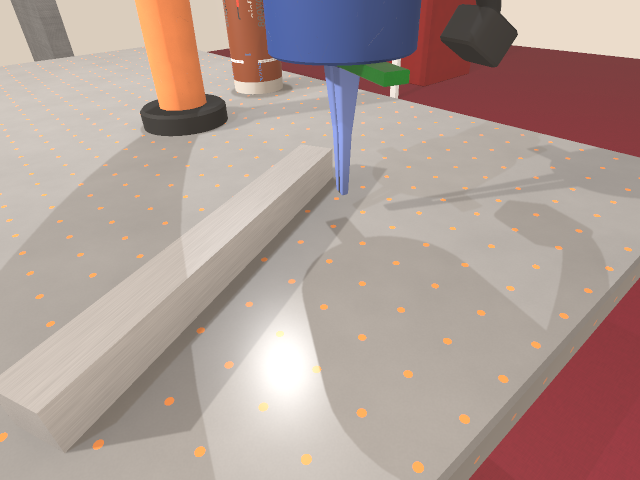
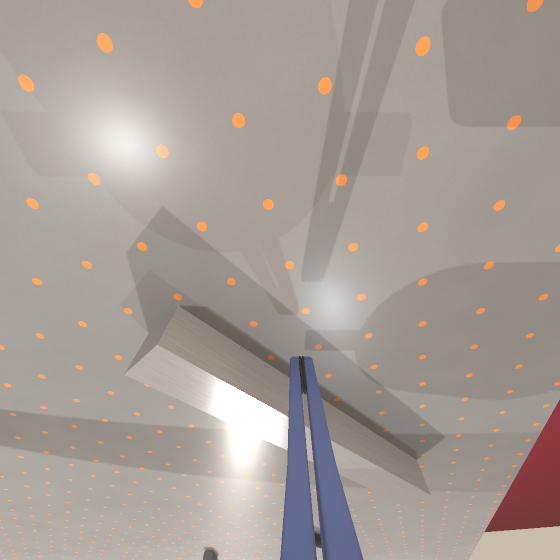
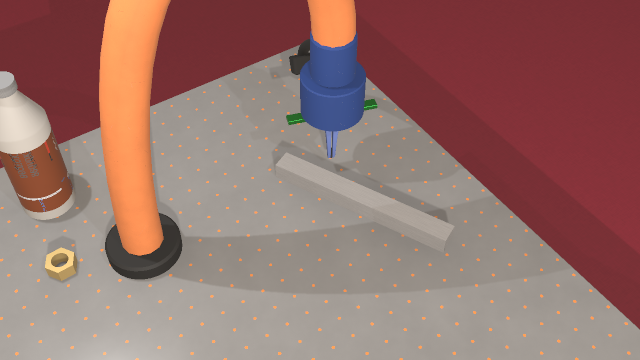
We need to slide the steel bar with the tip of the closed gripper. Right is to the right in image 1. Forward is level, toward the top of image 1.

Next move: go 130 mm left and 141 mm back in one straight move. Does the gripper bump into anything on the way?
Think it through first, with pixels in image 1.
Path of the gripper's tip: (342, 192) to (8, 377)
Height above the table: 17 mm to 17 mm
After 76 mm, a finger hits the steel bar at (243, 228).
Answer: Yes.
